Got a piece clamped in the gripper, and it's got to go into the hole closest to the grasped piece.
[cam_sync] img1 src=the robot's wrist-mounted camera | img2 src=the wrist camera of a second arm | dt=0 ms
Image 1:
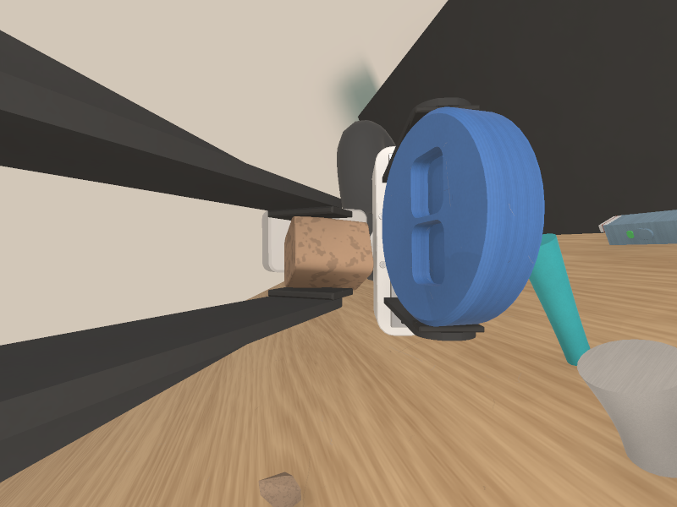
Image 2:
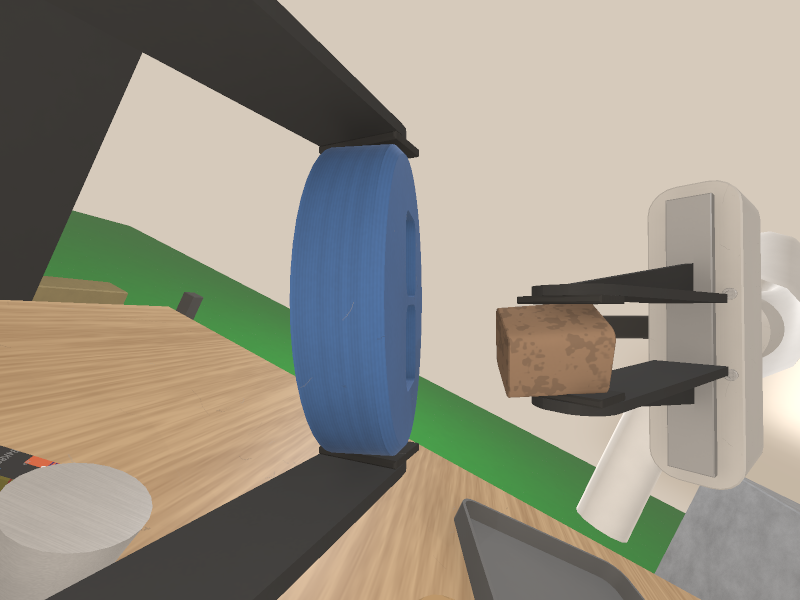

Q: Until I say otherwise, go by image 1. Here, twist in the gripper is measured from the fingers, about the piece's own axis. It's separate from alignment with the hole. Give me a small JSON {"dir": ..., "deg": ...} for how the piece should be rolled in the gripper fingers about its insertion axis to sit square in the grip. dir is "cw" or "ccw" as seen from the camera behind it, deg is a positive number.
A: {"dir": "cw", "deg": 28}
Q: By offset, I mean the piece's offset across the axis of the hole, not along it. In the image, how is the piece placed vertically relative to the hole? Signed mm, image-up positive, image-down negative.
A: -1.1 mm
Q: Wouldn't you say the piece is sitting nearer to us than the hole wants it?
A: No
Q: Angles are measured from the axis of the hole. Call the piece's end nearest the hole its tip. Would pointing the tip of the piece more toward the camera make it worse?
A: No
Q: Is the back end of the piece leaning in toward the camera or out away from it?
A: toward
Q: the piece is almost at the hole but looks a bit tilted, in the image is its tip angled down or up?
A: its tip is angled down.
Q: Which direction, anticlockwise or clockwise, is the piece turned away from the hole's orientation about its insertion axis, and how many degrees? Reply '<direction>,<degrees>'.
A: anticlockwise,26
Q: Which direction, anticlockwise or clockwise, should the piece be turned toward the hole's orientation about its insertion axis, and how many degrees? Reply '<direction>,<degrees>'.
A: clockwise,26
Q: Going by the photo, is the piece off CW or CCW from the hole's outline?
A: It's off 26° CCW.
